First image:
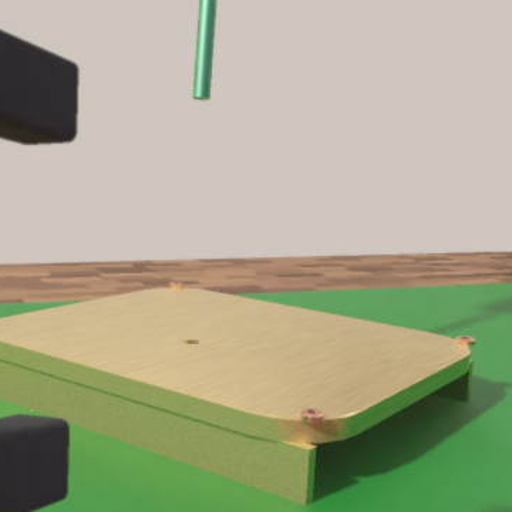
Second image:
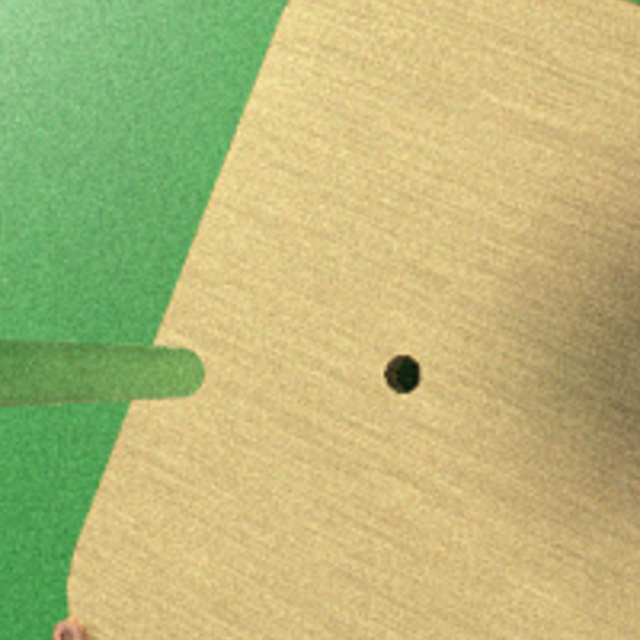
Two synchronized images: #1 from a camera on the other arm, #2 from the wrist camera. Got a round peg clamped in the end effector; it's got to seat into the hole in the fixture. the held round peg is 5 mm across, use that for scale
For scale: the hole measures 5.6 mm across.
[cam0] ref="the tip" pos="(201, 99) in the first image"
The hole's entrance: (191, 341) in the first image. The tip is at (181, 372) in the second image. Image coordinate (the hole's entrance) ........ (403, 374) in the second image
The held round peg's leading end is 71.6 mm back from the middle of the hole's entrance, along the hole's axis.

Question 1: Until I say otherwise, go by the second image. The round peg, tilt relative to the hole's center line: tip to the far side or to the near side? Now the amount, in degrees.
far side, 7°
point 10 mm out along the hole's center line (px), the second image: (381, 374)
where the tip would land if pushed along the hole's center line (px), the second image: (402, 374)
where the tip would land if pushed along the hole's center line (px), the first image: (191, 342)
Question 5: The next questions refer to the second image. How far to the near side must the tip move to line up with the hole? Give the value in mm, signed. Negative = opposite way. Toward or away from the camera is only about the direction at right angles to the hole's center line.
0
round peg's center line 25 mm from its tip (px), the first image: (207, 10)
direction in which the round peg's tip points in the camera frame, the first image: [-0.07, 1.00, 0.07]
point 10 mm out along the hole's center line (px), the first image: (192, 309)
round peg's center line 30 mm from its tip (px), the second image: (51, 372)
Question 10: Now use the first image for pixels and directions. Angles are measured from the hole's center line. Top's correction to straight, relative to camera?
6° toward the camera.
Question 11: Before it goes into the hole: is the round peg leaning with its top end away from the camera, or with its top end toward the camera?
away
